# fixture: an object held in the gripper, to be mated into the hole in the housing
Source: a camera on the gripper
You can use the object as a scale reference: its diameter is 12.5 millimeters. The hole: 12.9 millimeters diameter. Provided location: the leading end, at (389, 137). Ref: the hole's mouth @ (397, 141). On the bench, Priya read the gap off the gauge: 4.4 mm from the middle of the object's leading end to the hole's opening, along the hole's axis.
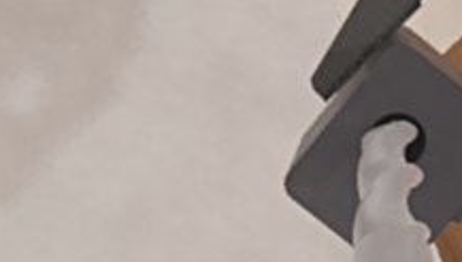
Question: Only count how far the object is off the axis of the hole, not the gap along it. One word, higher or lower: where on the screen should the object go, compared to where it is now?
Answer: lower
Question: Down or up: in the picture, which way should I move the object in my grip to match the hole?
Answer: down
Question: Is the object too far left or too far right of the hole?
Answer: left
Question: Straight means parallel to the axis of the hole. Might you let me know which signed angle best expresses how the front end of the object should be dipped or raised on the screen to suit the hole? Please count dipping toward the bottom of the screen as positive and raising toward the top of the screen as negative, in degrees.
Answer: +3°
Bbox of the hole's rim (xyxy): [368, 112, 426, 169]
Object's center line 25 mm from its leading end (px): (390, 170)
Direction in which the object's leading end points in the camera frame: [-0.03, -0.15, 0.99]
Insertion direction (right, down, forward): [-0.02, -0.09, 1.00]
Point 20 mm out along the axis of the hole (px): (397, 161)
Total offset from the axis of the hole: 0.26 cm
